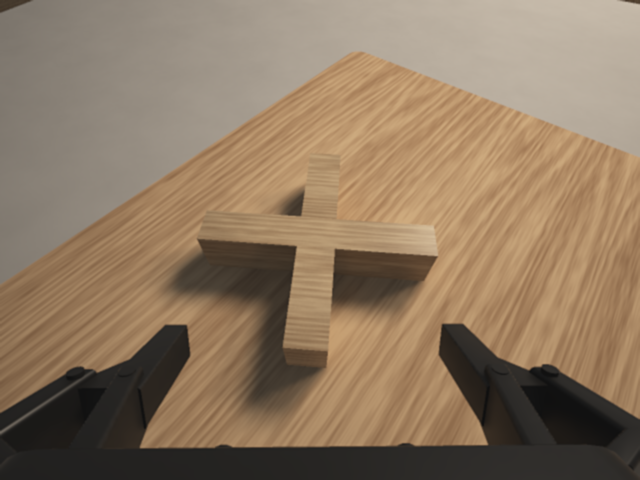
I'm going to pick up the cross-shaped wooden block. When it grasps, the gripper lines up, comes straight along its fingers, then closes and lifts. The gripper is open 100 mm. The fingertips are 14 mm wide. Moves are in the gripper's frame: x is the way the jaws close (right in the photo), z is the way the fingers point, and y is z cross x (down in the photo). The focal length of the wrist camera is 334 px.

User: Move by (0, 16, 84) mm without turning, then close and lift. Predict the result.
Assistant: It's held firmly, and lifts cleanly.

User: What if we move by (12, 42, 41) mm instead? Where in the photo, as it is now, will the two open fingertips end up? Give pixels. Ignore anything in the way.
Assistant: (245, 368) and (426, 367)

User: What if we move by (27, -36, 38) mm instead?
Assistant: (267, 229) and (473, 229)

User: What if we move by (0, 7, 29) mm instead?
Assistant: (212, 321) and (417, 321)
